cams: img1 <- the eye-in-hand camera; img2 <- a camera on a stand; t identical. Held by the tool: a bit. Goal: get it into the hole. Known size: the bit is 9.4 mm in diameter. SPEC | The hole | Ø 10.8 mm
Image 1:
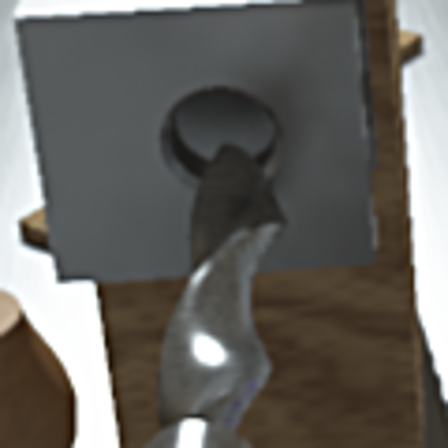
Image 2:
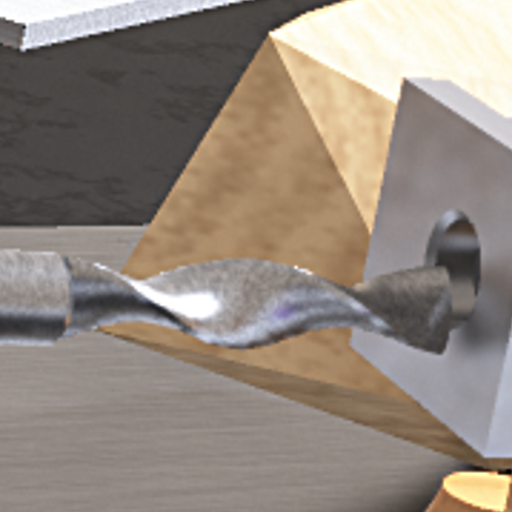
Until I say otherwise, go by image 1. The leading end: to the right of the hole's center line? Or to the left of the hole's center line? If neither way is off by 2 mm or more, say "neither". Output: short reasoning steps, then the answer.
Leading end at (245, 180), hole at (221, 142)
Gap along the axis ≈ 1.4 mm
Pushed straight in, it lands at (246, 173)
Its miss has a component of 30.0 px to the right
Scale that way ≈ 9.85 px/mm
Offset = 30.0 / 9.85 = 3.0 mm
=> right

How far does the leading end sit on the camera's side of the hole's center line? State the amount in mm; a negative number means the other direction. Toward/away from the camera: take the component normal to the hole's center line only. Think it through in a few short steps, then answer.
Image 1: leading end at (245, 180), hole at (221, 142)
Image 2: leading end at (441, 310), hole at (451, 269)
Let g be the gap along the axis, d the offset away from image 1's camera, and s the offset to the right in image 1
s ≈ 3.0 mm
In image 1 it looks 3.3 mm out along the axis: 0.49 g + 0.87 d - 0.02 s = 3.3
In image 2 it looks 0.8 mm out along the axis: 0.88 g + 0.26 d - 0.4 s = 0.8
Solving: g = 1.4 mm, d = 3.1 mm
=> -3.1

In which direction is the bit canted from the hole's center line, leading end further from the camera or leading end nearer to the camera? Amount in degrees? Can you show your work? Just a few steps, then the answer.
If it were straight, the bit would be seen about 30° from end-on
It's seen about 30° from end-on
Its rear end leans 30 - 30 = 0°
=> 0°
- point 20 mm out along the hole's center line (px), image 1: (201, 249)
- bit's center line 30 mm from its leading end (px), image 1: (216, 358)
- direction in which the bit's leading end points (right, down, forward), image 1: [-0.02, -0.32, 0.95]
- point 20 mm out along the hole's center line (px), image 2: (279, 265)
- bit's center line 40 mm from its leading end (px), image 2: (91, 299)
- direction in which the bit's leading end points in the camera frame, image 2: [0.95, -0.01, 0.31]
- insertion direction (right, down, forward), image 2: [0.95, -0.02, 0.31]
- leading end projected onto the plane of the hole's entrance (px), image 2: (453, 310)

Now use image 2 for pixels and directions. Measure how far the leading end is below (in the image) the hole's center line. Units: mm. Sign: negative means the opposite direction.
4.2

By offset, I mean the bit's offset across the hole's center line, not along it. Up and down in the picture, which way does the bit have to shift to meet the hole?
Up
